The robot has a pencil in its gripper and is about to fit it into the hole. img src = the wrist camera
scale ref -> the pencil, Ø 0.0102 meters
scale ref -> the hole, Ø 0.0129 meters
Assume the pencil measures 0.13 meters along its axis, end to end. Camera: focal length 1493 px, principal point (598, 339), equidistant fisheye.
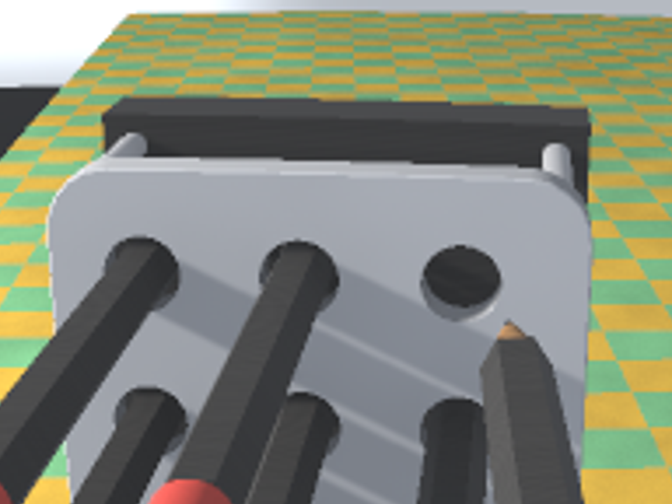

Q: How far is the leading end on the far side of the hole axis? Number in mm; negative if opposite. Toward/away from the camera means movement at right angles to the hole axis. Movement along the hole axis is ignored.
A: 1.0

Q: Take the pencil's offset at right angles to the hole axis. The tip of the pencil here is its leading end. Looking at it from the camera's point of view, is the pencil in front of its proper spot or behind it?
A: behind

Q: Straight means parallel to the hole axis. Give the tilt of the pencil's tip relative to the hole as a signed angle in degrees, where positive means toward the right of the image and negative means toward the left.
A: -4°

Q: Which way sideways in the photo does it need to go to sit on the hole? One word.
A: left

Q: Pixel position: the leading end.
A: (508, 323)

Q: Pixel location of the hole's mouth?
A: (461, 284)

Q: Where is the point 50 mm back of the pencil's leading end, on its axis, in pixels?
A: (533, 468)

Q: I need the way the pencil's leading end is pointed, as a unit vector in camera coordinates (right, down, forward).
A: [-0.11, -0.36, 0.93]

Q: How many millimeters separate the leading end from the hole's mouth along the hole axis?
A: 13.0 mm

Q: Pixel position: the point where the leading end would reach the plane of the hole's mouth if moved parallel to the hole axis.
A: (510, 294)
